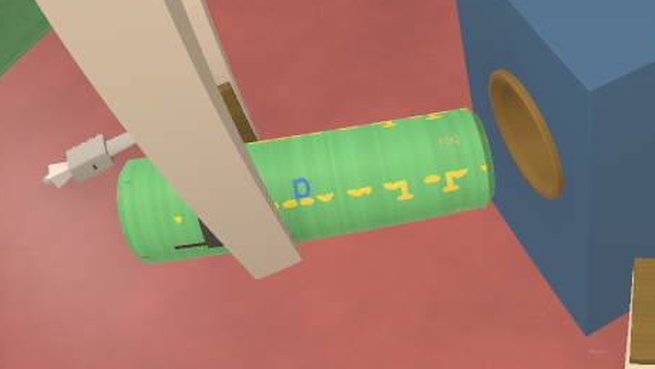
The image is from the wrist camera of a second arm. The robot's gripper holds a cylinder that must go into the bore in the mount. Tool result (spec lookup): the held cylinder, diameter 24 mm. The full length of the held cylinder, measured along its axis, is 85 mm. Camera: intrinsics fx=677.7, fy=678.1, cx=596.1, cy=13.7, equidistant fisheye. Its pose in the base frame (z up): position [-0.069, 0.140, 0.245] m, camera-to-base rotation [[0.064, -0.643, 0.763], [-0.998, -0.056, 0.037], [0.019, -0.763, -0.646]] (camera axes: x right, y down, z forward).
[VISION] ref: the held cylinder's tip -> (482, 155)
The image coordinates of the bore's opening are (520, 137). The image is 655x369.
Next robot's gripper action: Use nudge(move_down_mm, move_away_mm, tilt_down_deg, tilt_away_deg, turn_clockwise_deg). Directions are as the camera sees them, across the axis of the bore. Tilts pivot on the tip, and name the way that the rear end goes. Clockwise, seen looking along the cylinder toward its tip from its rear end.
nudge(-0.3, -5.0, 13, 0, 0)

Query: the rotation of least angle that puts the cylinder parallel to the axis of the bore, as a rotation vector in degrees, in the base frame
[-6, -5, 11]

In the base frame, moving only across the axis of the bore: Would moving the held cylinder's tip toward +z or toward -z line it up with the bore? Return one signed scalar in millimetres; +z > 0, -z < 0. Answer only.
4

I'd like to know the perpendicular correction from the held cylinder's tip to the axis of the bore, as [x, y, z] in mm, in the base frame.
[-2.2, -1.7, 4.1]

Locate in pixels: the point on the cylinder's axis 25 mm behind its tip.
(379, 175)

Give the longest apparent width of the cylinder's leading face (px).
84

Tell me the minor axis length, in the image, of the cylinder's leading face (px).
17

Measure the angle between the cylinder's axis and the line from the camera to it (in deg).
78.6

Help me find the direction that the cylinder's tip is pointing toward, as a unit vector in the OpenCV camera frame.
[0.91, -0.13, 0.39]

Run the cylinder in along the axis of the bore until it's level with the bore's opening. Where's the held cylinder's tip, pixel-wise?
(516, 140)

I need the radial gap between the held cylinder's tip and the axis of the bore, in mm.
5
